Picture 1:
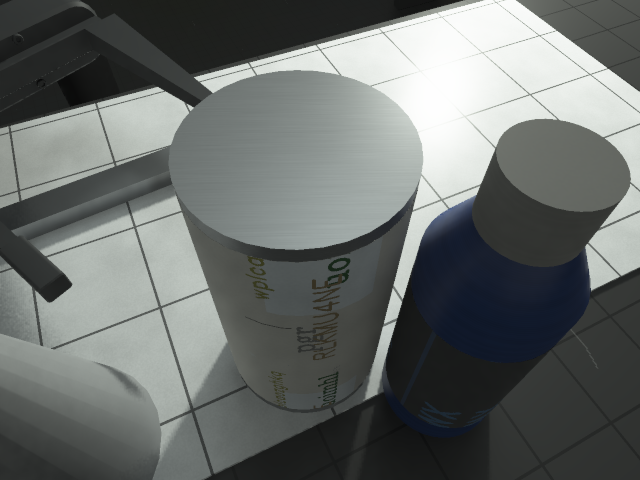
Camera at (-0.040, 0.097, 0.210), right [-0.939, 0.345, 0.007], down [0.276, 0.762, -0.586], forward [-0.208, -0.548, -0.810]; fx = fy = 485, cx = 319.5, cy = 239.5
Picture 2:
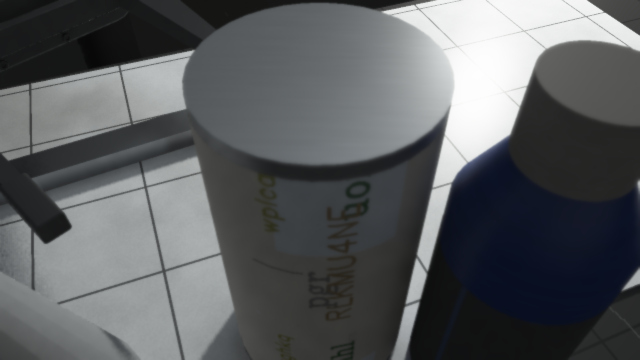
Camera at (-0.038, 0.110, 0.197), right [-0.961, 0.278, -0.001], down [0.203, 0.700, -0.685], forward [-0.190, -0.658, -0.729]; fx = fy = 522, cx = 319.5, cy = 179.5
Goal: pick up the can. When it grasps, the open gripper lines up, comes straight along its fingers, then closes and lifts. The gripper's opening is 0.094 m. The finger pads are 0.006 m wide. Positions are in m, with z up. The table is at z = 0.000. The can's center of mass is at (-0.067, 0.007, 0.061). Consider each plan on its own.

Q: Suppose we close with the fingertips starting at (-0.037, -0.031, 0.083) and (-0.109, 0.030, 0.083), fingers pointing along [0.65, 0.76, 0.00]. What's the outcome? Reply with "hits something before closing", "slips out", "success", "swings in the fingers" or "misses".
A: hits something before closing

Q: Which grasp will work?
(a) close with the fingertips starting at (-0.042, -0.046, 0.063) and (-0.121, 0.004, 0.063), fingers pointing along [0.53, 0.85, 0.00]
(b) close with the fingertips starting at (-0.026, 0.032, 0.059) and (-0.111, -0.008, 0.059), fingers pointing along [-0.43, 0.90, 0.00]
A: (b)
